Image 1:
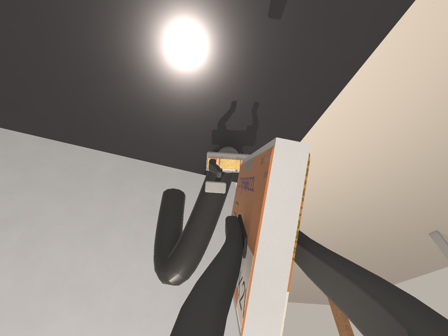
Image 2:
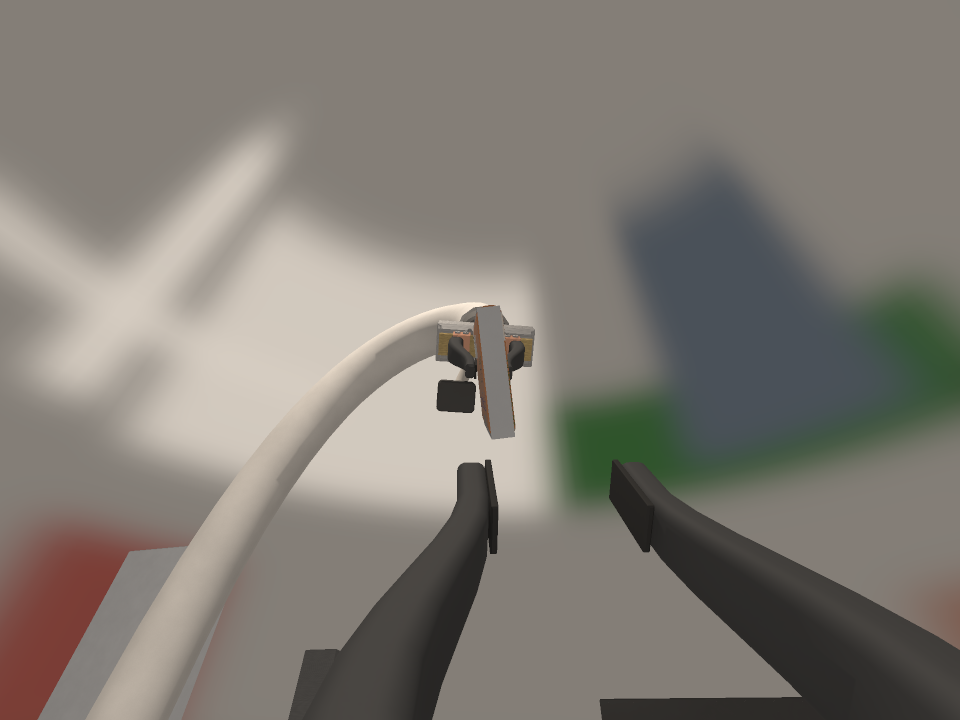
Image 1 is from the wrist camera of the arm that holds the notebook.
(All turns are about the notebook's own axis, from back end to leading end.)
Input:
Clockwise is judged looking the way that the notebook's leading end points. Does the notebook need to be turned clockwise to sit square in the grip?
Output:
no

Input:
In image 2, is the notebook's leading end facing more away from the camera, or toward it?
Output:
toward

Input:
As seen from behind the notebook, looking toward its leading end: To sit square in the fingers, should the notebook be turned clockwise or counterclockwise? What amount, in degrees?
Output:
counterclockwise, 10°

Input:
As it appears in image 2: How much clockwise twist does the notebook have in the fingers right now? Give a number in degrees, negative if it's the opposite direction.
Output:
-10
